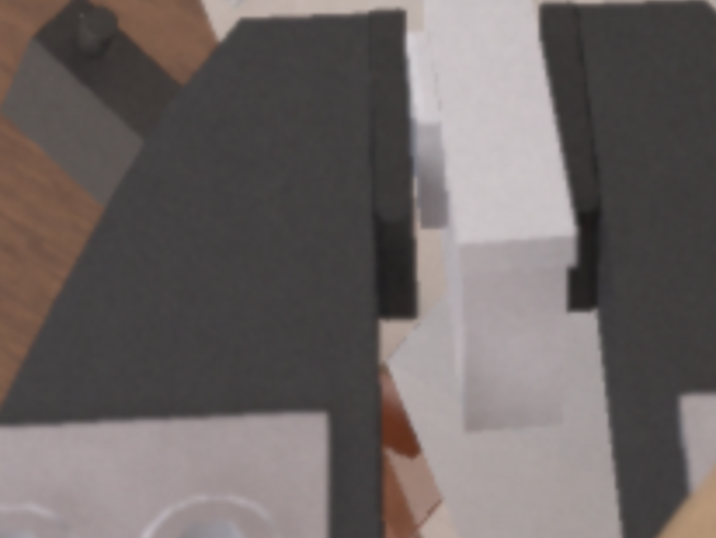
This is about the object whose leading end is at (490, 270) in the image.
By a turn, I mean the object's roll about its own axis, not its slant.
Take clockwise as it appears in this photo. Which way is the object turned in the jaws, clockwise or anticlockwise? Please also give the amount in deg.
anticlockwise, 3°

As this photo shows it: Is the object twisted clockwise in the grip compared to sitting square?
no

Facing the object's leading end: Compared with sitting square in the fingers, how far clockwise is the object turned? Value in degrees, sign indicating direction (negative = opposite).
3

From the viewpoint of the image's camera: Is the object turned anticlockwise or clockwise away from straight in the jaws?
anticlockwise
